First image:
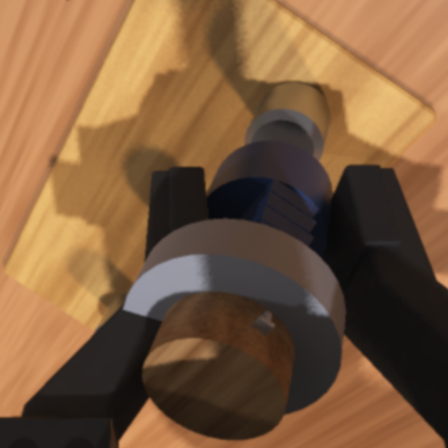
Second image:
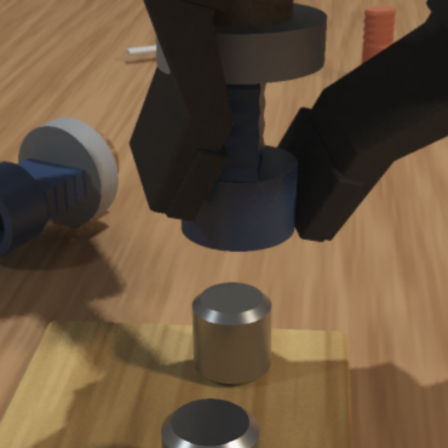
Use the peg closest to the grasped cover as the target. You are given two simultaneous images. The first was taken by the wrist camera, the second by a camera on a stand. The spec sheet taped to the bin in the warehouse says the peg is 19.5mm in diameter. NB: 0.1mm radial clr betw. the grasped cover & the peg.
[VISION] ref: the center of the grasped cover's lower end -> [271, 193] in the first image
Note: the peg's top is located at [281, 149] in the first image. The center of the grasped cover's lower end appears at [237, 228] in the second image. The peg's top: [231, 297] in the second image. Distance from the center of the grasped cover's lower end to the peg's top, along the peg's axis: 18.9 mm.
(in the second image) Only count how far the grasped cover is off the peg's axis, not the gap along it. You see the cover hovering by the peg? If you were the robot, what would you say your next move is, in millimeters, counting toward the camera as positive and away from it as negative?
-0.9 mm

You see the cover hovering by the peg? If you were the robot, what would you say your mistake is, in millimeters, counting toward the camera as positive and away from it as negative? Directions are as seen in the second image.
+0.9 mm

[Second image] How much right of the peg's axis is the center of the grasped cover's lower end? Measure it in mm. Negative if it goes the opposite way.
1.5

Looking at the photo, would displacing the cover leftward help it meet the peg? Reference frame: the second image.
Yes

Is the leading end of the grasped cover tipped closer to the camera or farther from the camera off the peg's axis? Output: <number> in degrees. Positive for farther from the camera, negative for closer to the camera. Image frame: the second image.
-1.3

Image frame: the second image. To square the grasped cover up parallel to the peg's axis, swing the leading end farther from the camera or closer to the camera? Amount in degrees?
Farther, 1.3°
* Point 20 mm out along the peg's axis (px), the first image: [266, 190]
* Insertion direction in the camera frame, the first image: [0.34, -0.58, 0.74]
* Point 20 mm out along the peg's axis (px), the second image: [231, 222]
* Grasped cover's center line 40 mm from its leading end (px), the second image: [240, 55]
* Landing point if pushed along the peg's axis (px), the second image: [237, 299]
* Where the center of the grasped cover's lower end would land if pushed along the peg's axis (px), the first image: [284, 154]

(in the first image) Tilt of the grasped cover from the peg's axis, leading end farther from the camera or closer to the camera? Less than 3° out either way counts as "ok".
ok

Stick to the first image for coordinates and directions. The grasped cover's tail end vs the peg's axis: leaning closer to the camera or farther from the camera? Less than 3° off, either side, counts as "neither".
neither
